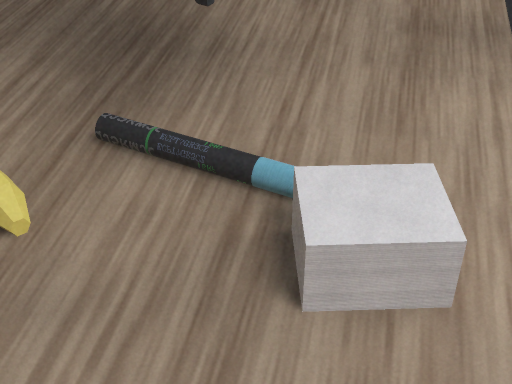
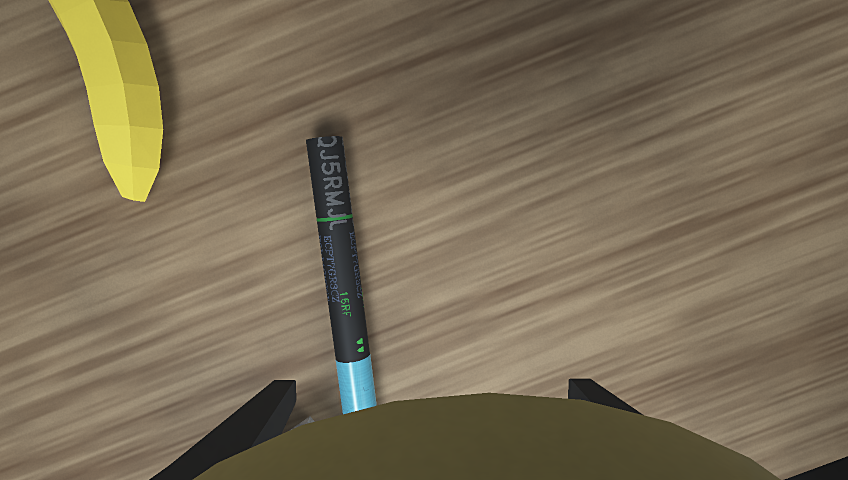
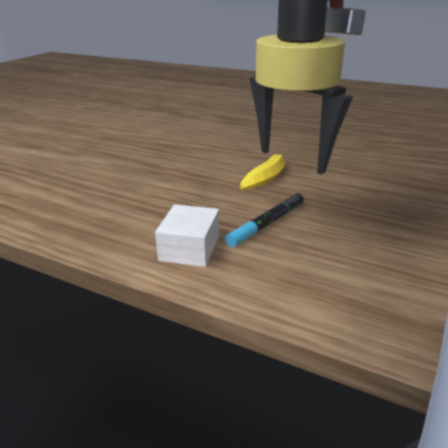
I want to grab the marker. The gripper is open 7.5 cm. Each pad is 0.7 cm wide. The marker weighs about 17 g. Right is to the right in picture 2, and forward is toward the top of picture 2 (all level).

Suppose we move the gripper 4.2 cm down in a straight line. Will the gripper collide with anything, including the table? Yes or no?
No
